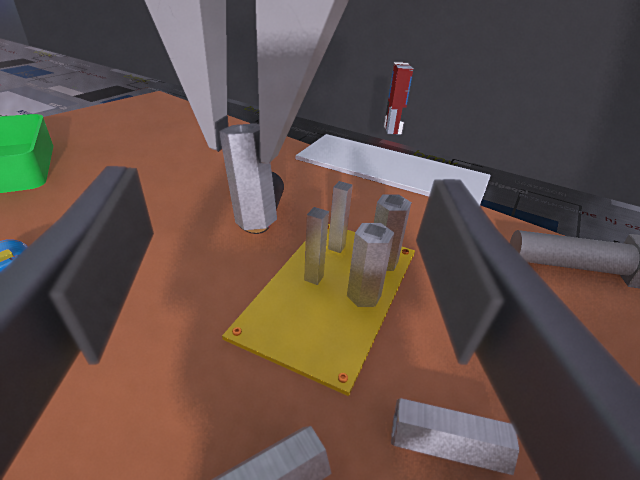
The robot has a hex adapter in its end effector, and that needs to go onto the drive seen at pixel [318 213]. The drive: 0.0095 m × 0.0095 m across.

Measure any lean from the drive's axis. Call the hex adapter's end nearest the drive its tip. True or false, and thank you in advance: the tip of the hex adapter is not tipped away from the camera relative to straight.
True

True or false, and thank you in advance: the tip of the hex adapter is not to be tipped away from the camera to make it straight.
False

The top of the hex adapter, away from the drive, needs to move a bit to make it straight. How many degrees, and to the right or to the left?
6° to the right

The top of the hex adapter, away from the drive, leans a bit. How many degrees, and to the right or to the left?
6° to the left

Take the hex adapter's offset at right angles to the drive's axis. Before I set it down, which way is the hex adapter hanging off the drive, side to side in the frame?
Left

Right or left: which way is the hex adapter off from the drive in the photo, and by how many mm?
Left, 32.0 mm

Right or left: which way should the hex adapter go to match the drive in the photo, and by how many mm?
Right, 32.0 mm

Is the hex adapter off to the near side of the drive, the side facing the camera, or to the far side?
near

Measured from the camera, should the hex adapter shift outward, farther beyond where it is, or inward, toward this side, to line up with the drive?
Outward
